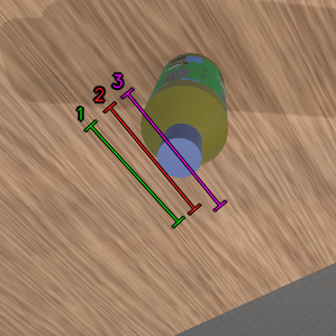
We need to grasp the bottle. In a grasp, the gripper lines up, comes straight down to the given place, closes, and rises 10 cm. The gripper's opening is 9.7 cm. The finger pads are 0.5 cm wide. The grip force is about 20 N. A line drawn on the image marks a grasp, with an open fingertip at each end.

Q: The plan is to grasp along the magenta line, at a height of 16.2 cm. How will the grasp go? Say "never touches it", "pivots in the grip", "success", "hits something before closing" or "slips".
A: success
